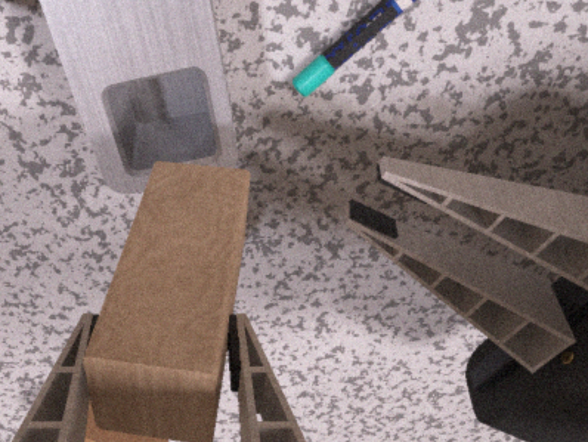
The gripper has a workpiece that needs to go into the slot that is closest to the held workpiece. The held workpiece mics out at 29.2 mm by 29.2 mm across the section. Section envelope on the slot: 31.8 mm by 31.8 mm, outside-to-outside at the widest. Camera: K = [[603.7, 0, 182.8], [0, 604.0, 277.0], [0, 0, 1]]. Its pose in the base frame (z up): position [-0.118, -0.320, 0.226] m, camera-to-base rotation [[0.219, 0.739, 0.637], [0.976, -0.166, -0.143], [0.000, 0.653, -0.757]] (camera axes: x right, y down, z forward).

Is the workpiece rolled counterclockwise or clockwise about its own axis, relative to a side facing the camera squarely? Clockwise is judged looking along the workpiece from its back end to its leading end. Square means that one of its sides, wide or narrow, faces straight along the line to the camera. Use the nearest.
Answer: Counterclockwise
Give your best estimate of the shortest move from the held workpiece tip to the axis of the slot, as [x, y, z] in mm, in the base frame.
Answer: [-15.0, -9.2, 0.0]
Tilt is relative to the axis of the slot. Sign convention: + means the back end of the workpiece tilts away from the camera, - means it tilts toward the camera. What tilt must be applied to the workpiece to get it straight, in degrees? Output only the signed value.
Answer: -4
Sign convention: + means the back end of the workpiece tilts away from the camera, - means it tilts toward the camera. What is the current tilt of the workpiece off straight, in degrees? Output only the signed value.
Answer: +4
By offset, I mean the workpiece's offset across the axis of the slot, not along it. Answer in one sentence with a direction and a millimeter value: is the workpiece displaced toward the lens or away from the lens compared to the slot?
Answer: It is displaced 13 mm away from the lens.
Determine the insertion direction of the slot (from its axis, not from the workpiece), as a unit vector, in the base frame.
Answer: [0.00, 0.00, -1.00]
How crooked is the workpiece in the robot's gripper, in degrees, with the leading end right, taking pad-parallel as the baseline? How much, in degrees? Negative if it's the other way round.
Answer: 10
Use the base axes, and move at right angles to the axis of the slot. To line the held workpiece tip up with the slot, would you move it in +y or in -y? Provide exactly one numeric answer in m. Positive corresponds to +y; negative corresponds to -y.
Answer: -0.009
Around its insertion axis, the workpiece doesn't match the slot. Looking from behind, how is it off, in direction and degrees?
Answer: Clockwise by 13°
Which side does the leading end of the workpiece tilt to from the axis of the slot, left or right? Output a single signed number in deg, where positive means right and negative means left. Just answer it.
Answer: 10
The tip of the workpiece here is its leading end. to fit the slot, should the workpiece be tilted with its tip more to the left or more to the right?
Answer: left
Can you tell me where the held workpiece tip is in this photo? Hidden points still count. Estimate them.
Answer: x=201, y=203
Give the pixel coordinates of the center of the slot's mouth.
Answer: x=163, y=125
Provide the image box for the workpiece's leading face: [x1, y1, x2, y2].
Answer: [153, 160, 250, 243]
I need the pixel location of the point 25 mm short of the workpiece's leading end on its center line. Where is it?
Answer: x=187, y=257
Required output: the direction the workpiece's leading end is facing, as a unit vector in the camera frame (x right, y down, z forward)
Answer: [0.17, -0.70, 0.70]
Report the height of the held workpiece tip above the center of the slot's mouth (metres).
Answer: 0.028
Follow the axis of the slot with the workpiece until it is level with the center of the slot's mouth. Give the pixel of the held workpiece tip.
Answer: x=199, y=159
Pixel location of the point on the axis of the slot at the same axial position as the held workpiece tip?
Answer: x=161, y=168
